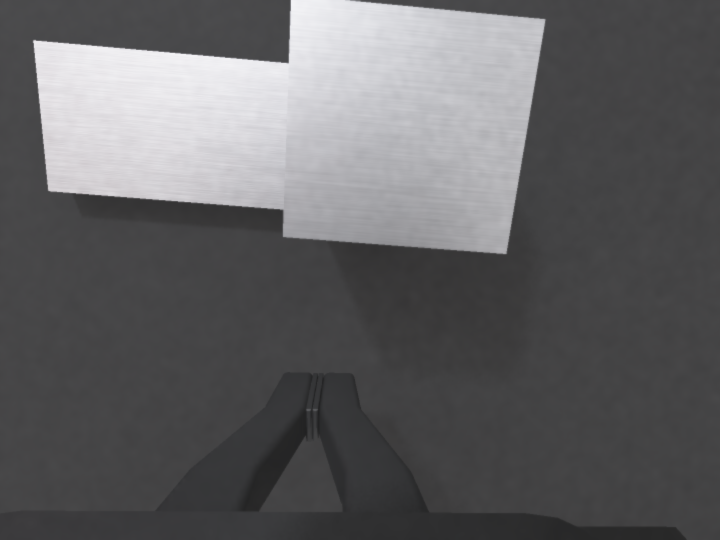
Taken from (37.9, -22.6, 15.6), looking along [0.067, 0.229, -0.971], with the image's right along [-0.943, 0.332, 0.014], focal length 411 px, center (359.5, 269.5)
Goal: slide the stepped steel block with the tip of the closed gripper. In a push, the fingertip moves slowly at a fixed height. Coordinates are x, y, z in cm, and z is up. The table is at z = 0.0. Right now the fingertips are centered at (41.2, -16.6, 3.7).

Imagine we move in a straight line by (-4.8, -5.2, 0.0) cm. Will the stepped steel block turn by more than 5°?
Yes.

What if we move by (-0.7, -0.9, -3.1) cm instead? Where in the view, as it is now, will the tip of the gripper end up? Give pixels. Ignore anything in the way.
(333, 319)

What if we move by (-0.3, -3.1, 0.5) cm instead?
(290, 303)

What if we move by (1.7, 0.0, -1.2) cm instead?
(275, 383)
